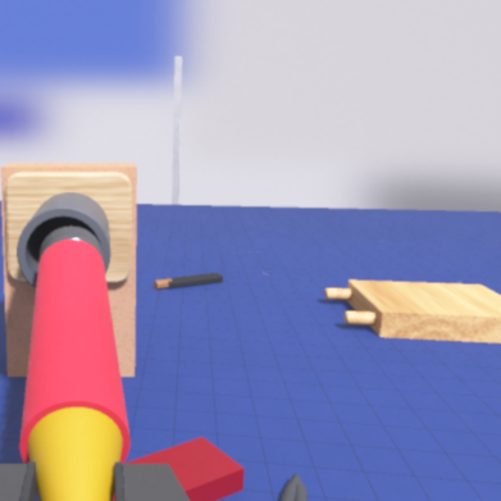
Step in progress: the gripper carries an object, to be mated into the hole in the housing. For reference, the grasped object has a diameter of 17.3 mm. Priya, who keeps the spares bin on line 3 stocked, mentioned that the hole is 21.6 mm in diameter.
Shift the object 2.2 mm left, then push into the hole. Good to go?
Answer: No. Tilt the object's back end 4° left and 11° toward the top of the picture, pivoting on its leading end. Then make that move, and push it straight in.
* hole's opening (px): (63,253)
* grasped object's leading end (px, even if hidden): (71,253)
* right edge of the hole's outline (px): (101,253)
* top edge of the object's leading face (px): (70,228)
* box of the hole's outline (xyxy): [25, 216, 101, 290]
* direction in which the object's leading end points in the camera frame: [-0.06, -0.36, 0.93]
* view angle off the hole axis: 14°
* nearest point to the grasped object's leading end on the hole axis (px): (63,255)
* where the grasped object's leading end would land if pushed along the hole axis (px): (71,252)
